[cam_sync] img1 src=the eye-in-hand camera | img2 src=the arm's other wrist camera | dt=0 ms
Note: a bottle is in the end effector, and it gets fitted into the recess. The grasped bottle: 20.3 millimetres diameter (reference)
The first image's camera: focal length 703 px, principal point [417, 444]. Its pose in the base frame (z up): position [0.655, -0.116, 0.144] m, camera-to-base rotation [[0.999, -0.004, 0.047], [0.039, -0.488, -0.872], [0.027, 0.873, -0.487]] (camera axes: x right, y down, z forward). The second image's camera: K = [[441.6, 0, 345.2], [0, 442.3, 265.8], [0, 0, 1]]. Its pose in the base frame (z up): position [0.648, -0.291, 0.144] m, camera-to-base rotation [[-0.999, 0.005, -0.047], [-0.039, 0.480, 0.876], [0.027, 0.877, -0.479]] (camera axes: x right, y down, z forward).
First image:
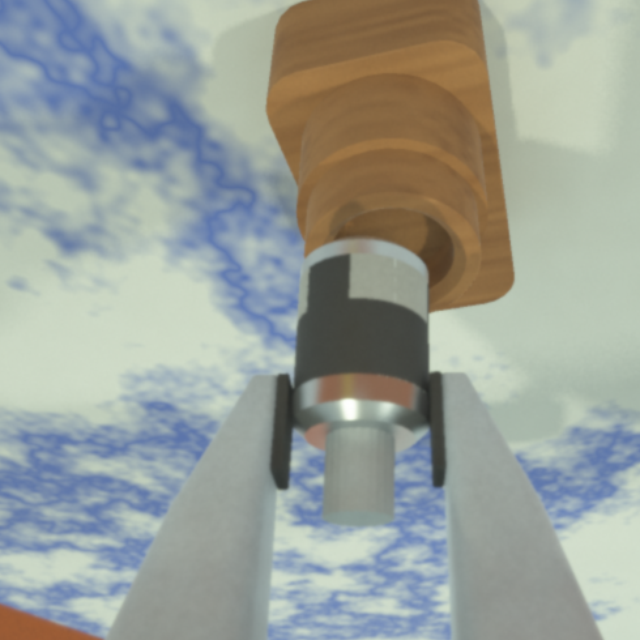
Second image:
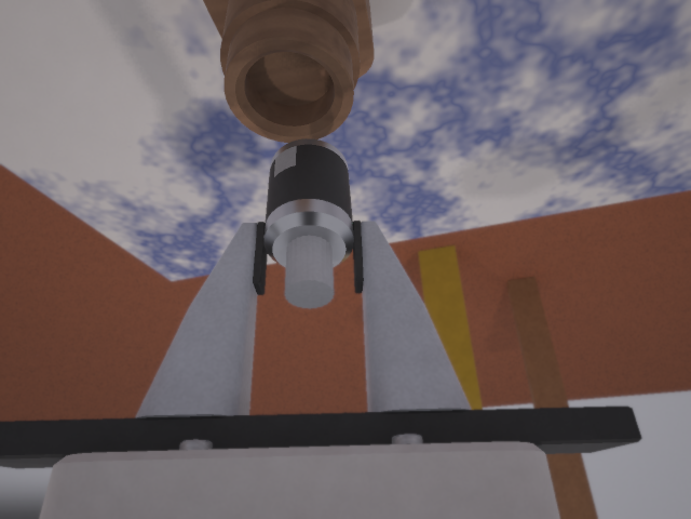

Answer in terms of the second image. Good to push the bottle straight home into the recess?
No. Swing the bottle's tail end 10° farther from the camera, pivoting on its leading end. Move the bottle 5.6 mm left and 11.7 mm closer to the camera. Then slide it straight in.
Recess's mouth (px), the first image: [393, 264]
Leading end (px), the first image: [365, 266]
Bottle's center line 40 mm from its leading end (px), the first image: [358, 509]
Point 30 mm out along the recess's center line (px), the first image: [394, 401]
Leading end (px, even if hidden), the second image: [309, 166]
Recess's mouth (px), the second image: [289, 97]
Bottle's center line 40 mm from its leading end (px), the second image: [309, 289]
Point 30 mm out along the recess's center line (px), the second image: [285, 192]
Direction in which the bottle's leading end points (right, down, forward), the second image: [-0.05, -0.78, 0.63]
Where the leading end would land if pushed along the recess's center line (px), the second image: [309, 133]
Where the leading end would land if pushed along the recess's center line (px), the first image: [365, 213]
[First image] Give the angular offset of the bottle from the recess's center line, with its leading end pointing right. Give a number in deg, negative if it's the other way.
+1
